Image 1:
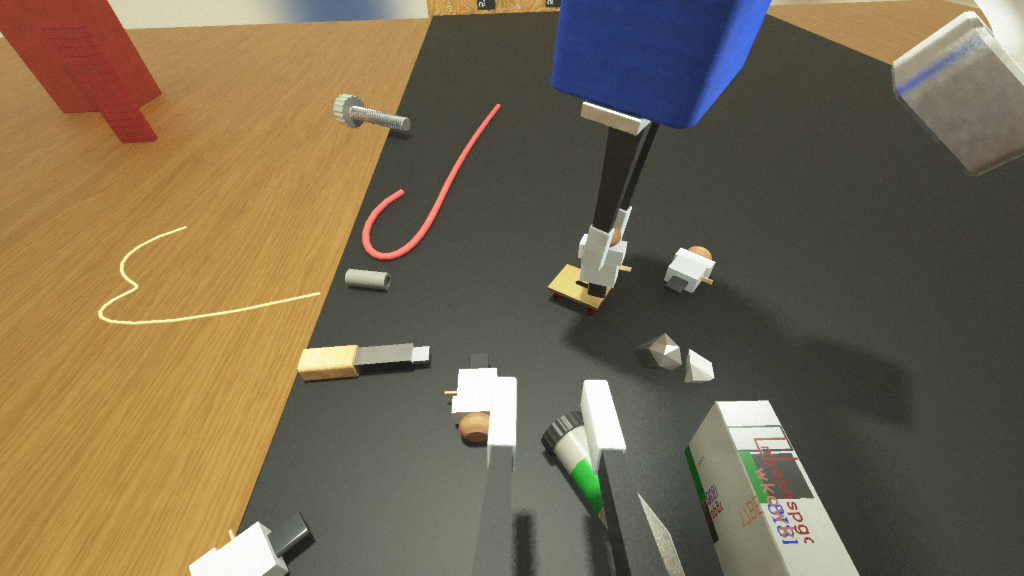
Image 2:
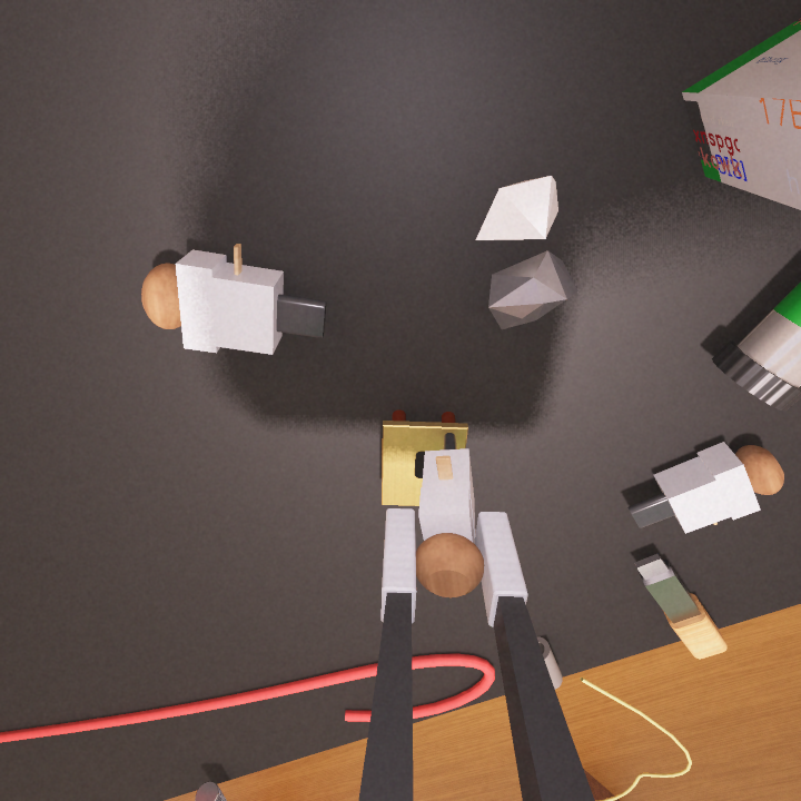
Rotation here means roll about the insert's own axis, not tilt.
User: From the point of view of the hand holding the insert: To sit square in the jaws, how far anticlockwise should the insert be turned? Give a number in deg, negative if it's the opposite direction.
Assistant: -11
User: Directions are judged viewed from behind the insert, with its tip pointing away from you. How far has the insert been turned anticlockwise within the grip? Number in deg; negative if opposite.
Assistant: 11
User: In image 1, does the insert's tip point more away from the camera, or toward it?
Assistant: Away
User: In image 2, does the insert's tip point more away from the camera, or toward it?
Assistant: Away
